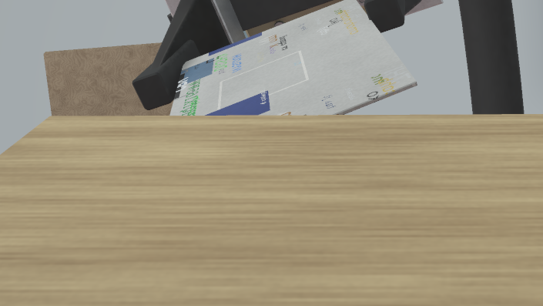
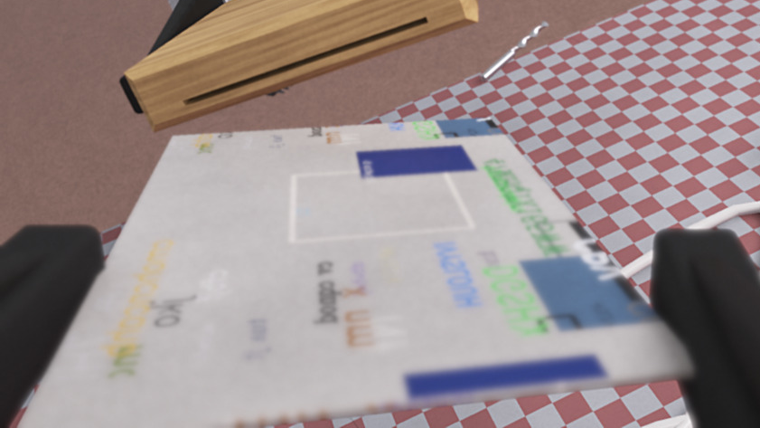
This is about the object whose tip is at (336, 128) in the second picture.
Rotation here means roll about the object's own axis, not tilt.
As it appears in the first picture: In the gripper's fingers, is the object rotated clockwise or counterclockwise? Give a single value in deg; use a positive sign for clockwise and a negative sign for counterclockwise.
0
